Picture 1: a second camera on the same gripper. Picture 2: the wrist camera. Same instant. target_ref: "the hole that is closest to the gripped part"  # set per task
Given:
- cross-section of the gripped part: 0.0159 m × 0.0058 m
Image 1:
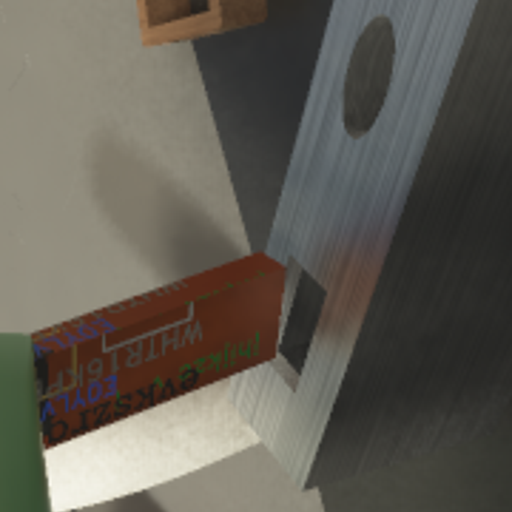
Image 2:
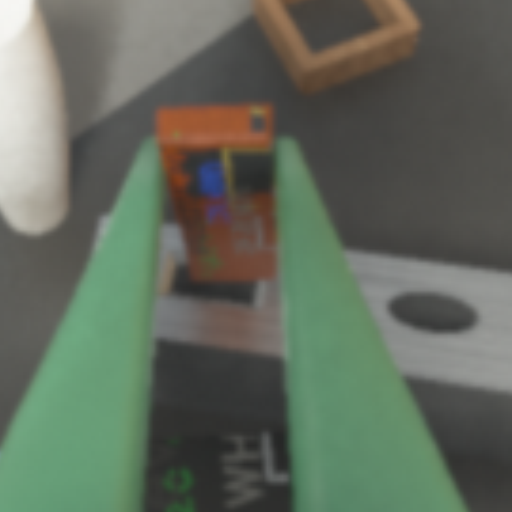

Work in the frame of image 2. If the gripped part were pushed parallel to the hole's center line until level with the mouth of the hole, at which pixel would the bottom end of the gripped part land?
[235, 275]
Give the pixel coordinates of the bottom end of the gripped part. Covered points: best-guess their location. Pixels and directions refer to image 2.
[235, 267]
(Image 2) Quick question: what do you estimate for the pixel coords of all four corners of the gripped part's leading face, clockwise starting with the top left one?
[198, 258], [272, 256], [272, 276], [197, 278]
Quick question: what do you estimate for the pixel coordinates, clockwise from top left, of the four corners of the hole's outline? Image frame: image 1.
[293, 269], [318, 295], [291, 378], [268, 352]
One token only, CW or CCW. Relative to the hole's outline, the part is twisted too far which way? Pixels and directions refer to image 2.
CCW
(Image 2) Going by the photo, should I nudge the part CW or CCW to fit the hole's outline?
Nudge it 10° CW.
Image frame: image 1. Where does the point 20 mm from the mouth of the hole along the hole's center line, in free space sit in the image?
[179, 353]
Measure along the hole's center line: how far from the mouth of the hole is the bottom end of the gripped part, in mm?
3.5 mm
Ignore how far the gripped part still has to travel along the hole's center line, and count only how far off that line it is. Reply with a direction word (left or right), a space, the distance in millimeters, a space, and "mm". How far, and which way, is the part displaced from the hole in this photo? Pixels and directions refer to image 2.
right 4.1 mm
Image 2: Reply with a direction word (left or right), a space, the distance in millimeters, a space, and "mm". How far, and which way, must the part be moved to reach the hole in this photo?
left 4.1 mm
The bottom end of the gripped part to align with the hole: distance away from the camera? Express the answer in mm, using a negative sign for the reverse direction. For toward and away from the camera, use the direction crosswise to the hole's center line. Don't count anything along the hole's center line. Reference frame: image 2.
-0.8
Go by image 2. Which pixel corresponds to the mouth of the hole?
[213, 280]
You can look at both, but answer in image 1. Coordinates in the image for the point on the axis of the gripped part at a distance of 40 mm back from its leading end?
[49, 388]
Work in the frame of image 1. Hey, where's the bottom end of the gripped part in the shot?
[272, 303]
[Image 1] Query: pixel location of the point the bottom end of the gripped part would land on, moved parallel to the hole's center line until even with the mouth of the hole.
[292, 298]
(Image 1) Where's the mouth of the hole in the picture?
[292, 325]
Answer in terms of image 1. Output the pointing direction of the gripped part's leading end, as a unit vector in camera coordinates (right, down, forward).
[0.86, -0.34, 0.37]
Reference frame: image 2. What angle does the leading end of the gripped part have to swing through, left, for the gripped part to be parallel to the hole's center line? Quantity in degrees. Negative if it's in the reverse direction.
3
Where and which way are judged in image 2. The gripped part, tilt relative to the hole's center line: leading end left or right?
Right
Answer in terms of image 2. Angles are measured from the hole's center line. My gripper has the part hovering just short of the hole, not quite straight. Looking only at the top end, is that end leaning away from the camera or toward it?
Toward the camera.
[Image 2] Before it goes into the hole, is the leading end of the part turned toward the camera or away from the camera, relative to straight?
away
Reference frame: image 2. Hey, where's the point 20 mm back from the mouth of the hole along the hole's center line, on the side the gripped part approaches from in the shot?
[211, 231]
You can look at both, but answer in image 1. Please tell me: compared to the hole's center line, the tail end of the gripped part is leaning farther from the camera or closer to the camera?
Closer
